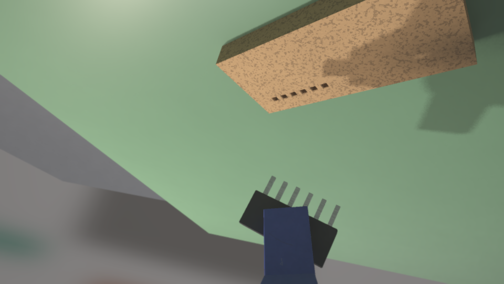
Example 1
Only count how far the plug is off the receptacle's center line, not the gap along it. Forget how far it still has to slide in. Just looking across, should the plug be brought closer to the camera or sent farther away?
farther away
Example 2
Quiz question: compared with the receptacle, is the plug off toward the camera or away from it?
Toward it
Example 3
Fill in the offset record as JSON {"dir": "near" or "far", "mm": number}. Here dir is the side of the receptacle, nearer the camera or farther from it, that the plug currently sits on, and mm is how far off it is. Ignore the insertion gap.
{"dir": "near", "mm": 2.9}
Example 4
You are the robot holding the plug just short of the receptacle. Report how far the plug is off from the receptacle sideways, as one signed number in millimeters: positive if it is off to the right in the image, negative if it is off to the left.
+8.8 mm
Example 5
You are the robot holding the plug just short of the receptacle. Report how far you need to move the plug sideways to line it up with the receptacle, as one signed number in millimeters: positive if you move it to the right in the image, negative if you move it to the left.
-8.8 mm
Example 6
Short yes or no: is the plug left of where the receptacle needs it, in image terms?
No
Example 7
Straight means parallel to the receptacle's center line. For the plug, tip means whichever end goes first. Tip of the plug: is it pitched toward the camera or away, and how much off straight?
Toward, 7°
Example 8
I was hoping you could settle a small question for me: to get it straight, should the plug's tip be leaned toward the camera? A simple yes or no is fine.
No
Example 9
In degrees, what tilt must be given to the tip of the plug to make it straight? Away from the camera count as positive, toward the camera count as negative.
+7°
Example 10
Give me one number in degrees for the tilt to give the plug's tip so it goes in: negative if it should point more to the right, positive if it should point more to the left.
+16°
